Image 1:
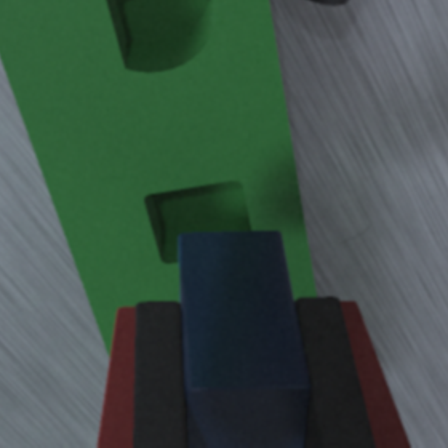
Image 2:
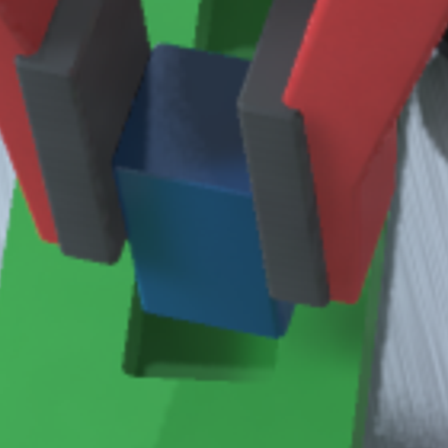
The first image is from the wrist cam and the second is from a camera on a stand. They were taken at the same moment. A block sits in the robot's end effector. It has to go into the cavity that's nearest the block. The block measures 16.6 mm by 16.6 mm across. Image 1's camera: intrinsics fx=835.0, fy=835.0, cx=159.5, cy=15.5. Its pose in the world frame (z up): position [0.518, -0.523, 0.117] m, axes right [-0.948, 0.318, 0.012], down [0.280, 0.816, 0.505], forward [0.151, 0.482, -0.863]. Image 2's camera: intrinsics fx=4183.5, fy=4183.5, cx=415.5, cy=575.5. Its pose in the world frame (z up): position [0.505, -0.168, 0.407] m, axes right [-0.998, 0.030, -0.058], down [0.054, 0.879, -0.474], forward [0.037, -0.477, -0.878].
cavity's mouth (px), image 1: (200, 223)
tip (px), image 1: (229, 266)
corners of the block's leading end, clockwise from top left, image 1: (178, 231), (282, 228), (277, 300), (179, 302)
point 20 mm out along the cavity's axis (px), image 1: (207, 316)
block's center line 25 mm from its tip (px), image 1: (244, 404)
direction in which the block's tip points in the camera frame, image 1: [-0.01, -0.51, 0.86]
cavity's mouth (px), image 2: (205, 314)
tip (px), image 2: (233, 264)
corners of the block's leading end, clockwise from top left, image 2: (183, 188), (326, 217), (284, 342), (139, 312)
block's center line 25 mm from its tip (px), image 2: (210, 136)
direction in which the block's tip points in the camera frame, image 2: [0.06, 0.47, 0.88]
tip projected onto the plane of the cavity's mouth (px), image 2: (242, 316)
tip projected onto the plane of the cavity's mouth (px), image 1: (224, 219)

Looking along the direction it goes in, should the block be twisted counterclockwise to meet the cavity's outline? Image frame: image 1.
Yes.

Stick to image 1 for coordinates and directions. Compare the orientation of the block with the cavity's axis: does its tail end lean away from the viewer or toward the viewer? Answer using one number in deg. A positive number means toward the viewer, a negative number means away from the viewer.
0

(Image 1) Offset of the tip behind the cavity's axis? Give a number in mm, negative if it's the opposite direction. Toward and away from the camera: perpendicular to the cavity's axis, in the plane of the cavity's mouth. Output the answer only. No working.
-0.4

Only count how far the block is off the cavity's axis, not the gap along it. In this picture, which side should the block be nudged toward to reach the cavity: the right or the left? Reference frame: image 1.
It should be nudged toward the left.

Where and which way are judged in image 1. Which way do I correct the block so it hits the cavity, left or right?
left
